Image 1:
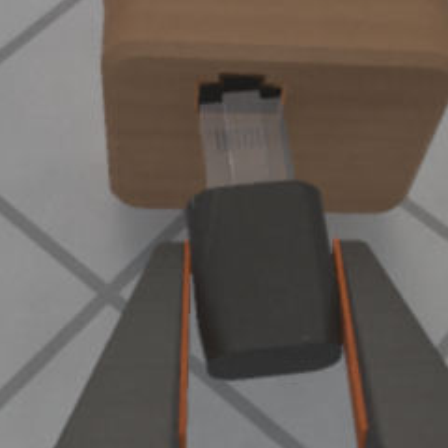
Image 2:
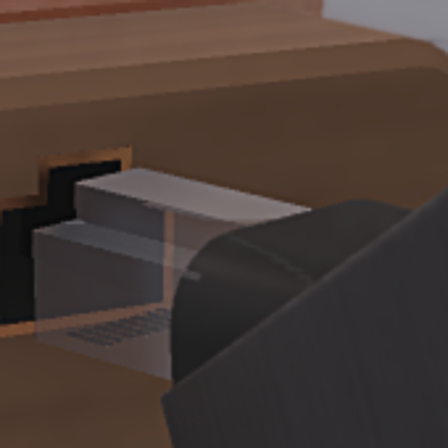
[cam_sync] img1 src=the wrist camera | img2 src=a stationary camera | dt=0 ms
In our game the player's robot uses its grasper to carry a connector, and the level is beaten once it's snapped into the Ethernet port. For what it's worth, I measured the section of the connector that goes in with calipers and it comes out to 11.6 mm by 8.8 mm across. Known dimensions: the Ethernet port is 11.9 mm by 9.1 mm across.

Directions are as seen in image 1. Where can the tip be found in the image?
(240, 113)
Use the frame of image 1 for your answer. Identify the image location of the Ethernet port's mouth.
(239, 100)
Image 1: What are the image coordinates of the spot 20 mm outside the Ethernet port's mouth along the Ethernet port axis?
(241, 220)
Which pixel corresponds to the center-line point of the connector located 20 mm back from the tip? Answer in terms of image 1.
(257, 235)
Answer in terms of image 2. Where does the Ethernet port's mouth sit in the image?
(83, 257)
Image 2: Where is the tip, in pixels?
(107, 265)
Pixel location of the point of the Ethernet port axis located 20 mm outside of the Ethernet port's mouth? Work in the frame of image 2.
(294, 325)
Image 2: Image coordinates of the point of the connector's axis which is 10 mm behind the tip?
(224, 296)
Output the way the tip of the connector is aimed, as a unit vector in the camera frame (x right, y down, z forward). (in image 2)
[-0.72, -0.19, 0.67]
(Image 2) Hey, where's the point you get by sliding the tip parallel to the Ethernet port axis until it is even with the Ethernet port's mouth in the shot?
(84, 258)
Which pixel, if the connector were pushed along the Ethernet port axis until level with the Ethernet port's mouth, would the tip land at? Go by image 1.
(239, 100)
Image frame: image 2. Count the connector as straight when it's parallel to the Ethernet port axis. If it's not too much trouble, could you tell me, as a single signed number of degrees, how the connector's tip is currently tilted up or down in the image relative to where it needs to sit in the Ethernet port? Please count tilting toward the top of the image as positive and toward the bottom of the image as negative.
-2°
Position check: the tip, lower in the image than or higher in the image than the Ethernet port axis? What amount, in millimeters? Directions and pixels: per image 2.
0.0 mm
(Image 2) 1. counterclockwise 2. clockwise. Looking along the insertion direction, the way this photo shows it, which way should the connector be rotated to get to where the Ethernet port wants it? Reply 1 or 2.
2
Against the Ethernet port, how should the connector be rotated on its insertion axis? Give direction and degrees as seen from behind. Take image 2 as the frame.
Clockwise 4°
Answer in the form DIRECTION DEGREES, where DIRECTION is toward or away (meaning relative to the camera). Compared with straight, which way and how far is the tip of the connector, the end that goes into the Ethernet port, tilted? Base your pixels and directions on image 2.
toward 5
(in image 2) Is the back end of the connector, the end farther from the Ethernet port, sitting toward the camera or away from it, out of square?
Away from it
